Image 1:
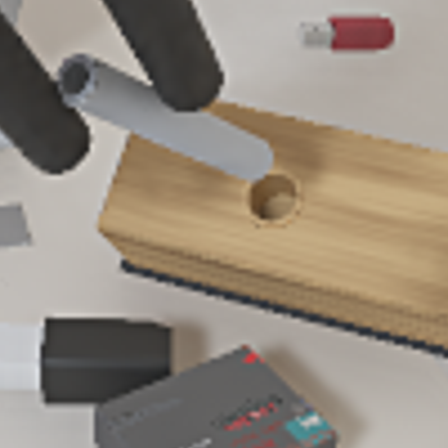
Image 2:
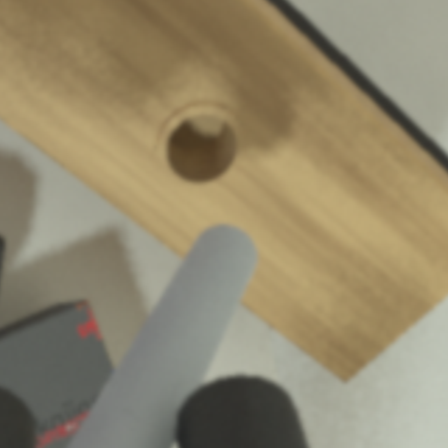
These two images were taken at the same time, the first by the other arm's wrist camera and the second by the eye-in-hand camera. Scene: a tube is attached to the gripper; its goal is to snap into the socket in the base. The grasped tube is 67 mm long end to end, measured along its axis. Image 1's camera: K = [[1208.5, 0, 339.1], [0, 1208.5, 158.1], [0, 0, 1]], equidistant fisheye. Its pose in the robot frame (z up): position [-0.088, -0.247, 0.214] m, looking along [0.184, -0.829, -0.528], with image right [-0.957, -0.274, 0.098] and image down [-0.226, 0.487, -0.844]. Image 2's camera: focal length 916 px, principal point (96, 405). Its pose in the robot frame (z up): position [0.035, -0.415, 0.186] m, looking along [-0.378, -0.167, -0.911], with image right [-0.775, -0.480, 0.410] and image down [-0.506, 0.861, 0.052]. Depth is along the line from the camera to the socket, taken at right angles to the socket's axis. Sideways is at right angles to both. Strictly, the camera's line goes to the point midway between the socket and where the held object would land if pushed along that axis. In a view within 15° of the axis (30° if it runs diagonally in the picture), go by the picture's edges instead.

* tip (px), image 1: (253, 160)
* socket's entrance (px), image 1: (272, 197)
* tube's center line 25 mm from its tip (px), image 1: (196, 134)
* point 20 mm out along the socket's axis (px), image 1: (259, 170)
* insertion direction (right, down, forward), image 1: [0.10, 0.35, 0.93]
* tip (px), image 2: (224, 255)
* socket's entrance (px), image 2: (201, 149)
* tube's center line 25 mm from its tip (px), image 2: (182, 334)
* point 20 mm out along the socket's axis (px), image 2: (215, 193)
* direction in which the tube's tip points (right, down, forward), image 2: [0.32, -0.53, 0.78]
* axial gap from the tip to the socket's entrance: 35.3 mm
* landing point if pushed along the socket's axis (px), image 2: (199, 167)
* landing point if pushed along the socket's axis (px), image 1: (276, 208)
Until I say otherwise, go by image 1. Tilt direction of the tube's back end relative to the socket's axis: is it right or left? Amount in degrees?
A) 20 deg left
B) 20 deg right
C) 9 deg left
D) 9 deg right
A
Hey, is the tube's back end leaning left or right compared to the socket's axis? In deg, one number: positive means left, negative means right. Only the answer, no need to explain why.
20
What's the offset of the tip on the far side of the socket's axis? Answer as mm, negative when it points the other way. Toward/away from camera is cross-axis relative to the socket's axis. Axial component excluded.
-3.3
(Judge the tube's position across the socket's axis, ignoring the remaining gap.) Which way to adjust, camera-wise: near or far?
Far.
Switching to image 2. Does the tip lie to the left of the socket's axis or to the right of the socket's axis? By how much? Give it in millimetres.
left, 1.3 mm
